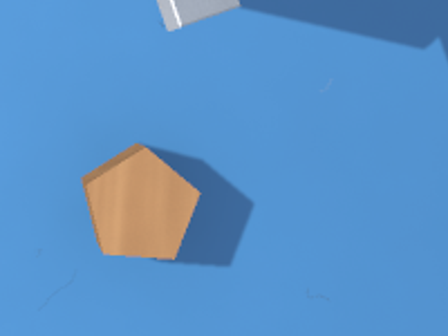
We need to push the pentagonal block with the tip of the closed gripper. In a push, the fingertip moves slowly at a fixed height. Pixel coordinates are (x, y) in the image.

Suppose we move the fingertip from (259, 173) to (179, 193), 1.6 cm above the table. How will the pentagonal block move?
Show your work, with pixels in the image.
In the image, it goes mostly left.
The center of mass is at (137, 203).
The push's line passes through the center of mass.
Pushing left, through the center of mass, slides it with almost no turn.
Answer: It slides along with almost no turn.
